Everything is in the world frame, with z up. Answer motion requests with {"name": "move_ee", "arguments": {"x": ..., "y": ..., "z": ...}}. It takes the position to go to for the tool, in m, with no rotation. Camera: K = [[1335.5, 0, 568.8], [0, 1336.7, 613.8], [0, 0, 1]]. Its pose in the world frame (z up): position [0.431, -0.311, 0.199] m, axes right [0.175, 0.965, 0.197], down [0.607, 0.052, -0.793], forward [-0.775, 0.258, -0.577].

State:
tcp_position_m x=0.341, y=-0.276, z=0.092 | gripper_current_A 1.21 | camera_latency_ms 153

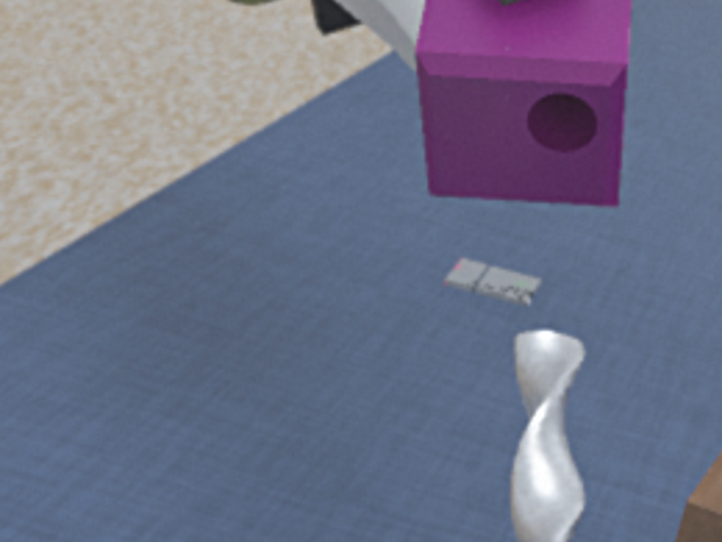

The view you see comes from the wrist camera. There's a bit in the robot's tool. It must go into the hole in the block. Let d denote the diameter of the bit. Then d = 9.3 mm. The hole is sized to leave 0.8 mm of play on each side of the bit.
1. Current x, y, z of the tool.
x=0.341, y=-0.276, z=0.092
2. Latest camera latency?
153 ms
